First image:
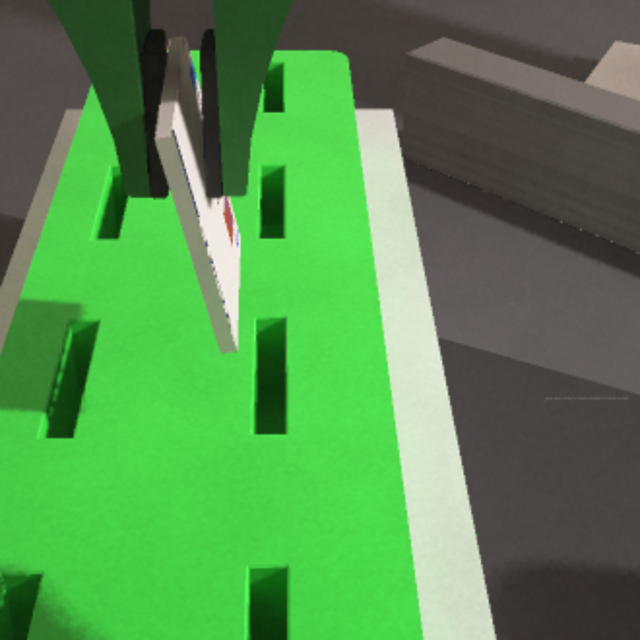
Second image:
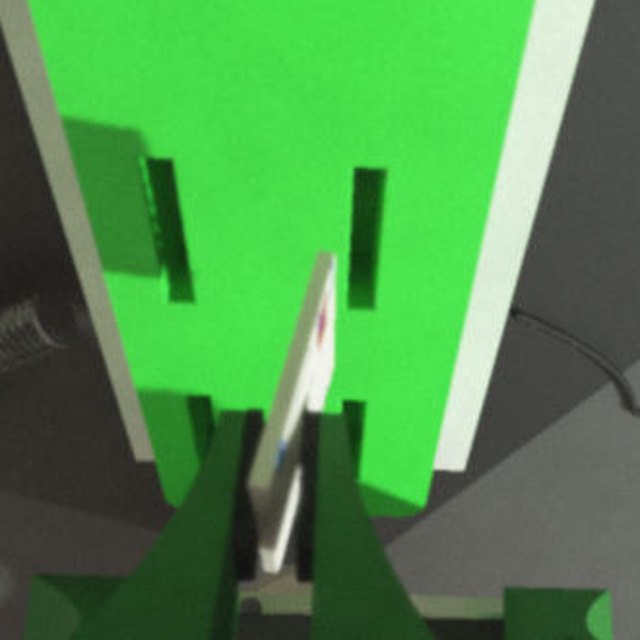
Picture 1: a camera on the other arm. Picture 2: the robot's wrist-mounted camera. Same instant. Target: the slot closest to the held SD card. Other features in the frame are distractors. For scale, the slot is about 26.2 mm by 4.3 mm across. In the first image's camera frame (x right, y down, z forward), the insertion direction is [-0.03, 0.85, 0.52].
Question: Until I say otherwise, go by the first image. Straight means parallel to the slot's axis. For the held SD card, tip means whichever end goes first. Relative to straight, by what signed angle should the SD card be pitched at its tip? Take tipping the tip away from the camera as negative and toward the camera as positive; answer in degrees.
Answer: +5°

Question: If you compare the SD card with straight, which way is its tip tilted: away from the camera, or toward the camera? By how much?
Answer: Away from the camera, 5 degrees

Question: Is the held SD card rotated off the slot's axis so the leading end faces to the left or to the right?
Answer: Right

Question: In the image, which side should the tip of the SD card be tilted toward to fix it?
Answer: Left

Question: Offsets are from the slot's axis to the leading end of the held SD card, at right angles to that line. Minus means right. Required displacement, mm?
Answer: -4.9 mm

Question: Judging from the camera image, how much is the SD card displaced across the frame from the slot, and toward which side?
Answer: 4.9 mm toward the left
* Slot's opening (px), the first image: (270, 370)
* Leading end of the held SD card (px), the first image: (231, 293)
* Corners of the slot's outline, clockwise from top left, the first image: (256, 317), (285, 316), (286, 432), (252, 433)
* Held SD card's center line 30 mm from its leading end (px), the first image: (175, 97)
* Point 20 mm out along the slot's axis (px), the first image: (267, 247)
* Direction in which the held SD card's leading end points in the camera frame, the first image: [0.15, 0.79, 0.60]
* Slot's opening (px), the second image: (364, 246)
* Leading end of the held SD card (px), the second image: (326, 313)
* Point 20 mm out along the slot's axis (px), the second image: (363, 355)
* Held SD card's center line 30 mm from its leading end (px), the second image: (269, 518)
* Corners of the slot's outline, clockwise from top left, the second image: (352, 167), (386, 169), (373, 311), (345, 310)
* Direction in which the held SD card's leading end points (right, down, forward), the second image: [0.19, -0.84, 0.50]
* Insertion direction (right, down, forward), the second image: [0.00, -0.82, 0.58]
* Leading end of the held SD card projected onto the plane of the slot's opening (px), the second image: (329, 244)
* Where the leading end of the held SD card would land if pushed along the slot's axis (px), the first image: (234, 371)

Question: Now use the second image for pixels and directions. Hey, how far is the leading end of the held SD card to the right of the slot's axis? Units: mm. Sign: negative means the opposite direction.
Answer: -4.9

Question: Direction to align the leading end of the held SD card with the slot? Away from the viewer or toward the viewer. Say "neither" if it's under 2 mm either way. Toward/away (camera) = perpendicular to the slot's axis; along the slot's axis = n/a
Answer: neither
